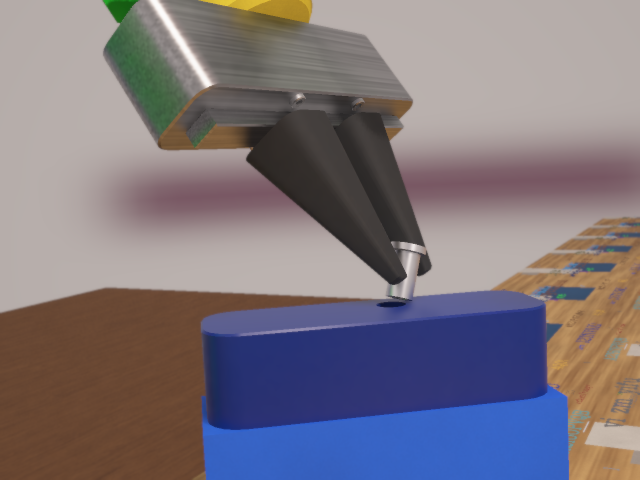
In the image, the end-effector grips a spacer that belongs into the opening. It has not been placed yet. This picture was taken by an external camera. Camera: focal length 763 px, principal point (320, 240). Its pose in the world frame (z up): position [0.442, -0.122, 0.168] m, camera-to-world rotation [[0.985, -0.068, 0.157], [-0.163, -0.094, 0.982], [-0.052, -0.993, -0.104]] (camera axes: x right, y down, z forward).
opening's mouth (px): (390, 304)
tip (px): (398, 298)
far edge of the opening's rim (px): (390, 301)
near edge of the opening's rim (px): (391, 307)
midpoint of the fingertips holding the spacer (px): (413, 276)
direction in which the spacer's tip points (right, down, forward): [-0.20, 0.97, -0.14]
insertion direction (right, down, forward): [0.05, 0.99, 0.10]
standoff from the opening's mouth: 2 mm
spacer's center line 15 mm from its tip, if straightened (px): (396, 248)
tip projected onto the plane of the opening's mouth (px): (399, 303)
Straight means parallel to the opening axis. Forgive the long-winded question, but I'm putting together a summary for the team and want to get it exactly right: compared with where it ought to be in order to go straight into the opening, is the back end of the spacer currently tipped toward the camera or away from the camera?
Away
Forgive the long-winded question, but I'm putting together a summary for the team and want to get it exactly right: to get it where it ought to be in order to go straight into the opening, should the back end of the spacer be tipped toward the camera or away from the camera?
Toward
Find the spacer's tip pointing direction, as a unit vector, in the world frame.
[-0.28, -0.19, -0.94]
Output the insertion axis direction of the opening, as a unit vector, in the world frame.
[0.00, 0.00, -1.00]
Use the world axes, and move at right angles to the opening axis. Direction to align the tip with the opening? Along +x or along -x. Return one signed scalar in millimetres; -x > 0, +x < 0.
3
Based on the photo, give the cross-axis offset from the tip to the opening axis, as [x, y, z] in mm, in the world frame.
[-2.7, -0.9, 0.0]
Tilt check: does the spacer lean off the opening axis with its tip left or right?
left
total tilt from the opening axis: 20 degrees
